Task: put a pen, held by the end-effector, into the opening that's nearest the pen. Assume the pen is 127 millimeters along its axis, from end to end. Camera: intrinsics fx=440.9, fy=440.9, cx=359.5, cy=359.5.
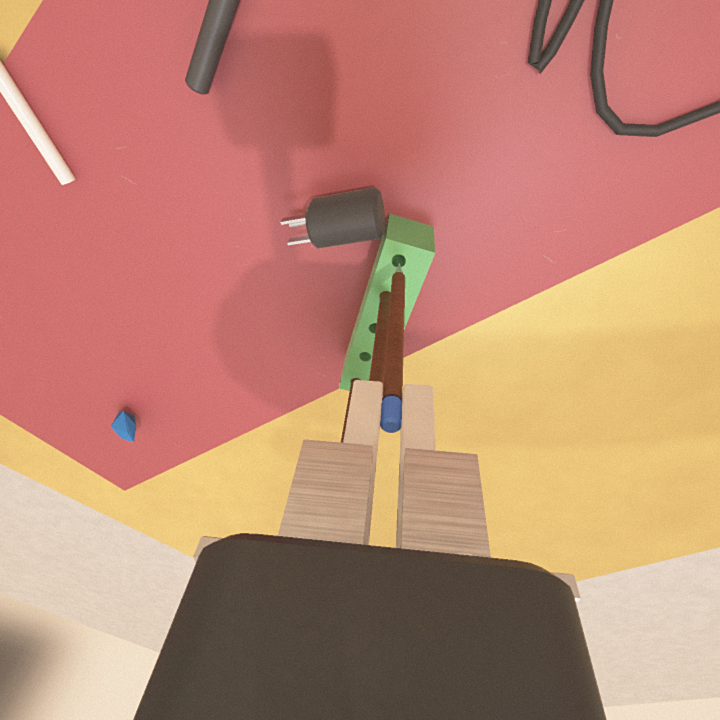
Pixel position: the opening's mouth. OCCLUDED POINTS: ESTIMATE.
[398, 261]
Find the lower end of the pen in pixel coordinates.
[399, 264]
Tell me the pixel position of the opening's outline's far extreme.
[398, 267]
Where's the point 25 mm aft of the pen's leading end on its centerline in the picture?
[398, 284]
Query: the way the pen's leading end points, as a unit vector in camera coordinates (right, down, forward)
[0.09, -0.60, 0.79]
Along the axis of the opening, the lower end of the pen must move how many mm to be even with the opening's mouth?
1 mm
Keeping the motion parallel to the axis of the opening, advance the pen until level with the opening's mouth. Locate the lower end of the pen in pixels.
[399, 263]
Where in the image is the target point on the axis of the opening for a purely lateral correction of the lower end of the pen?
[398, 262]
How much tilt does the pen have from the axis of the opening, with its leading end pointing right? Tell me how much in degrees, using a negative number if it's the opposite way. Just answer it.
-0.6
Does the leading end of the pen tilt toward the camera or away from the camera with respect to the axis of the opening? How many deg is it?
3.0° away
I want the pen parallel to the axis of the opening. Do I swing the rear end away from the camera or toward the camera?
away
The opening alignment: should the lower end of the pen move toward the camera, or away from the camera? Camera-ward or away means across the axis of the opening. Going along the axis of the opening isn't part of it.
toward
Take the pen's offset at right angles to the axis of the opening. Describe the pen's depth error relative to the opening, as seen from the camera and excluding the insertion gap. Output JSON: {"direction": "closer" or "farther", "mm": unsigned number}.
{"direction": "farther", "mm": 1}
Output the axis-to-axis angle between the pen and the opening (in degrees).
3.1
